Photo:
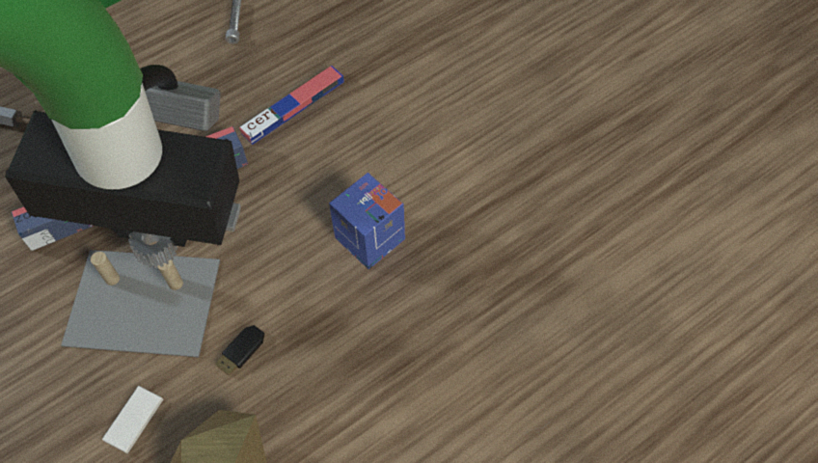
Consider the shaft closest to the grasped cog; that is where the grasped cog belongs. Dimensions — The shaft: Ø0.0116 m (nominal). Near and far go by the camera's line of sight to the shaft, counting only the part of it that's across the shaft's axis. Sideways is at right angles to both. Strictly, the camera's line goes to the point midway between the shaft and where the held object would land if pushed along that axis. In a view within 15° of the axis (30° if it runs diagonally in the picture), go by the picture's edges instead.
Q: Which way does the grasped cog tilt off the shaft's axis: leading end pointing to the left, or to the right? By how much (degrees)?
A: 3.3 degrees left

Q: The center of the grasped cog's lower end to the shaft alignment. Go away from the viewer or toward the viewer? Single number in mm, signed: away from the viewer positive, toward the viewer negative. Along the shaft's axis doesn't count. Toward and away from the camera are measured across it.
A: +0.6

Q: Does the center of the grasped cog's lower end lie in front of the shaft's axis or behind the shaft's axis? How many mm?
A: 0.6 mm in front

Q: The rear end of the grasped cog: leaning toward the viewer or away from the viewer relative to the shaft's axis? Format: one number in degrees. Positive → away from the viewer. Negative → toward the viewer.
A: -2.7
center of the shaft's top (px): x=164, y=263
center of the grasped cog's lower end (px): x=156, y=249
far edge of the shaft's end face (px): x=161, y=257
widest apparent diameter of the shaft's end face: 16 px
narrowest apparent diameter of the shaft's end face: 13 px
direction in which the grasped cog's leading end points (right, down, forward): [-0.06, 0.49, 0.87]
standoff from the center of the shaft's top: 23.3 mm
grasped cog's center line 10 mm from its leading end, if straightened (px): x=152, y=242
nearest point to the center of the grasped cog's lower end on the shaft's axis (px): x=156, y=248
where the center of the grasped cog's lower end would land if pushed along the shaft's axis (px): x=164, y=264
